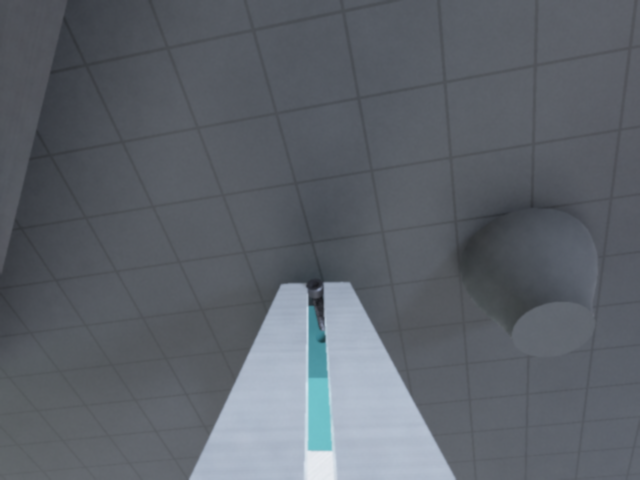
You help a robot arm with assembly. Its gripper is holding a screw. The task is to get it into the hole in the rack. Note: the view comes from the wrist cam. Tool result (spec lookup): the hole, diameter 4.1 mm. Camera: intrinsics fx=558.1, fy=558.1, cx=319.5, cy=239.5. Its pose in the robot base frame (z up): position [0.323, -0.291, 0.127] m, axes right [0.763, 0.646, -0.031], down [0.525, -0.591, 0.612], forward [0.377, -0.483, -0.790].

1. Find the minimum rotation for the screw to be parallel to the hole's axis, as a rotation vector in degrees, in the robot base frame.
[-4, -3, -7]

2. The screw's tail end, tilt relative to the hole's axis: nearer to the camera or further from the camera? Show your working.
If it were straight, the screw would be seen about 43° from end-on
It's seen about 39° from end-on
Its tail end leans 43 - 39 = 4° nearer to the camera, so its leading end points further from the camera
=> Nearer

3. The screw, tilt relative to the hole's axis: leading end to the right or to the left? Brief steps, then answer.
Leading end at [324, 327]
10 mm back along its center line: [319, 304]
If it were straight, that would be at [323, 301]
The difference has a component of 4.7 px to the left
At about 3.68 px/mm, that's 4.7 / 3.68 = 1.3 mm
Its tail end leans asin(1.3 / 10) = 7° that way, so its leading end points to the right
=> Right

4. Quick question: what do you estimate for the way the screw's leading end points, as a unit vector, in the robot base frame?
[0.74, -0.66, -0.09]

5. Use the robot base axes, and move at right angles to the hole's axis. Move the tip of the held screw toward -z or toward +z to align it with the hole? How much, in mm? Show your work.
Move to the right ≈ -0.5 mm, along [0.75, 0.66, -0.04]
Move further from the camera ≈ 3.1 mm, along [-0.03, -0.03, -1.00]
z: -0.5 × -0.04 + 3.1 × -1.0 = -3.1 mm
=> -z, 3.1 mm

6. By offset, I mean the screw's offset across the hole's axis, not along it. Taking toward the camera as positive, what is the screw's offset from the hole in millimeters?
3.1 mm

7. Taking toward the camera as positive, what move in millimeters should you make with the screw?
-3.1 mm
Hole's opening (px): [322, 337]
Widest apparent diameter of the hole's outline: 14 px
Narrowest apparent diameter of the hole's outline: 10 px
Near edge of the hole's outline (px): [322, 343]
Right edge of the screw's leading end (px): [329, 326]
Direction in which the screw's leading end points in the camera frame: [0.14, 0.73, 0.67]
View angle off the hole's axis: 42 degrees
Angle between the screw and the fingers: 65 degrees
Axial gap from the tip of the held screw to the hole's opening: 7.8 mm
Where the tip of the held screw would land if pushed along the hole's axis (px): [324, 345]
